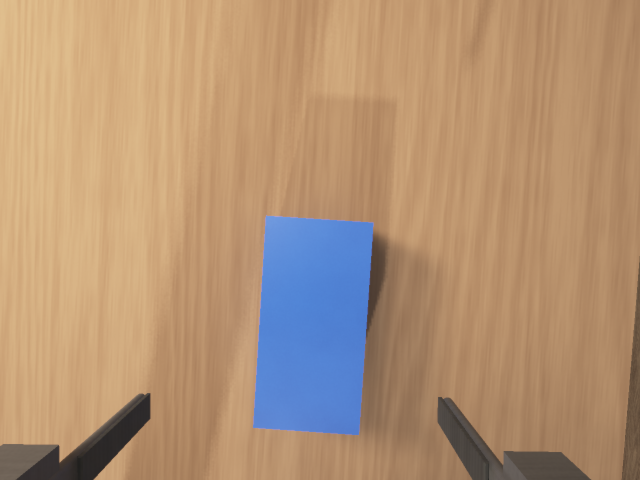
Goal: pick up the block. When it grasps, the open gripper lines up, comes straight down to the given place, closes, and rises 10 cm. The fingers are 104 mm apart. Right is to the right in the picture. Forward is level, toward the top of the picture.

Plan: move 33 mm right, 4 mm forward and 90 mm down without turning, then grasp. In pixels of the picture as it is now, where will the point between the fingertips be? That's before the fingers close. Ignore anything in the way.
[356, 323]

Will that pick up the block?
No
